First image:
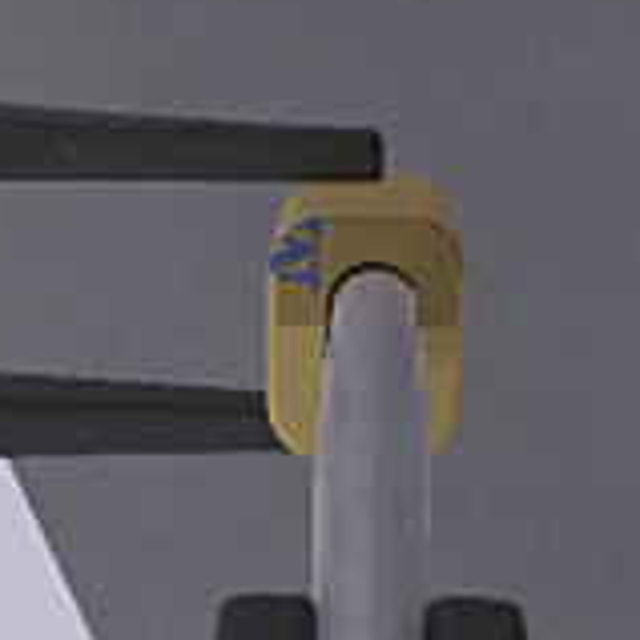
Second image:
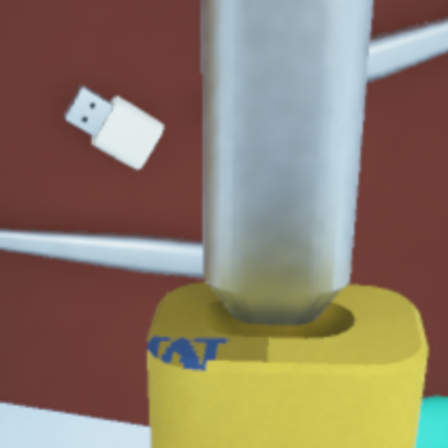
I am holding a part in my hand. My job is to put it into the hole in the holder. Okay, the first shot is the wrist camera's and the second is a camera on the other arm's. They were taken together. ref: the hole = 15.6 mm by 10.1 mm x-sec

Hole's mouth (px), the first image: (372, 333)
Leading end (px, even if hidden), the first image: (374, 331)
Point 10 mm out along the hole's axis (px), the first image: (372, 353)
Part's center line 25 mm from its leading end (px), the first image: (373, 385)
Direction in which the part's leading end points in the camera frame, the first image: [0.07, -0.34, 0.94]
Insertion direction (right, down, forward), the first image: [0.07, -0.34, 0.94]
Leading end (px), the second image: (274, 313)
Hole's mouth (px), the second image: (277, 316)
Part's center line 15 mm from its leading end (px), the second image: (280, 161)
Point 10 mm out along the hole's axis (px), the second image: (281, 217)
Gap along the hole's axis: 0.2 mm
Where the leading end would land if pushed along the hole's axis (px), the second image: (274, 315)
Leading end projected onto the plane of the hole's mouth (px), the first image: (374, 330)
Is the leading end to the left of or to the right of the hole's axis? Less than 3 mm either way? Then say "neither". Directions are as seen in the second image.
neither
